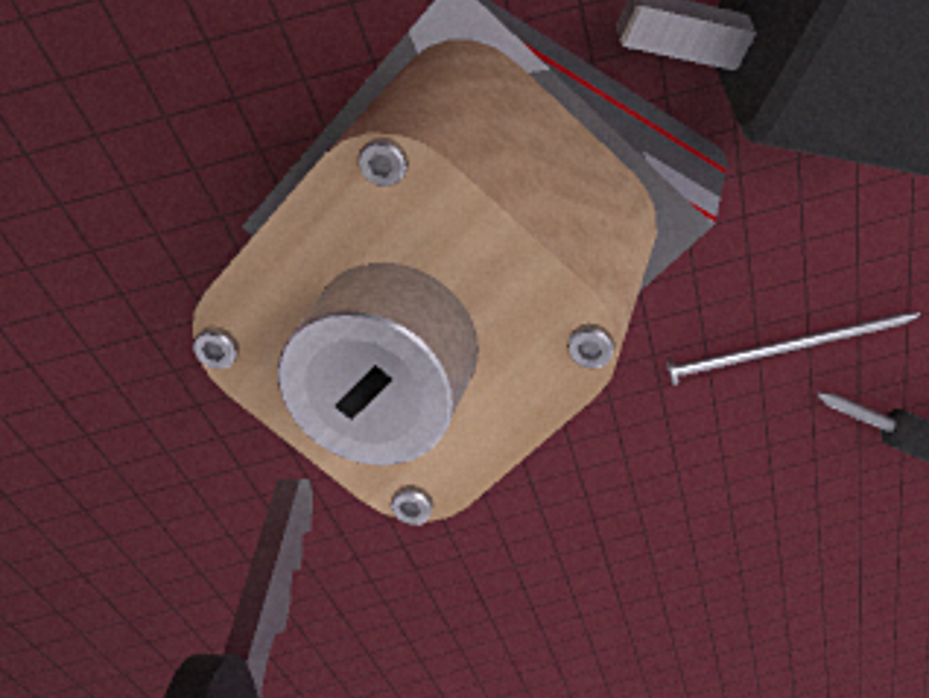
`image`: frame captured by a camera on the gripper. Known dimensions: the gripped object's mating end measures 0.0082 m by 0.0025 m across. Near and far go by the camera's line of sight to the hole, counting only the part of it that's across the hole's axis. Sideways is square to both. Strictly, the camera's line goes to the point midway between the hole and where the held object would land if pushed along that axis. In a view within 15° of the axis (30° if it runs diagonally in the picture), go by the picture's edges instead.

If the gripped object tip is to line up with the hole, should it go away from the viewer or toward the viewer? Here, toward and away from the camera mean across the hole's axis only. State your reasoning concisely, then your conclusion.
Tip at (300, 488), hole at (363, 392)
Gap along the axis ≈ 11.7 mm
Pushed straight in, it lands at (334, 432)
Its miss has a component of 48.5 px away from the viewer
Scale that way ≈ 6.64 px/mm
Offset = 48.5 / 6.64 = 7.3 mm
=> toward

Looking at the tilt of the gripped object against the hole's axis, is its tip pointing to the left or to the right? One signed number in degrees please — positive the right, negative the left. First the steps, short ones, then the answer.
Tip at (300, 488)
20 mm back along its center line: (261, 620)
If it were straight, that would be at (230, 602)
The difference has a component of 36.4 px to the right
At about 10.03 px/mm, that's 36.4 / 10.03 = 3.6 mm
Its tail end leans asin(3.6 / 20) = 10° that way, so its tip points to the left
=> -10

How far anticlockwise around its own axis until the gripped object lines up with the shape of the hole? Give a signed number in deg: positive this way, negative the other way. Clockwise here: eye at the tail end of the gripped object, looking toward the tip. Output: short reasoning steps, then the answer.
Across its tip, its midline runs from (289, 488) to (311, 488)
Matched to the hole, that would run from (290, 482) to (309, 493)
So it's rolled about 42° anticlockwise
=> -42

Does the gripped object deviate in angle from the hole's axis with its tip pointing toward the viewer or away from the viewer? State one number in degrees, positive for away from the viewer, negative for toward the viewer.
-1

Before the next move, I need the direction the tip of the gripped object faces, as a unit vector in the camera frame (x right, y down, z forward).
[0.01, -0.63, 0.78]

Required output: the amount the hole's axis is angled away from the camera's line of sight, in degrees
37°

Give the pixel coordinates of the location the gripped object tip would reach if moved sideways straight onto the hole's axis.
(330, 447)
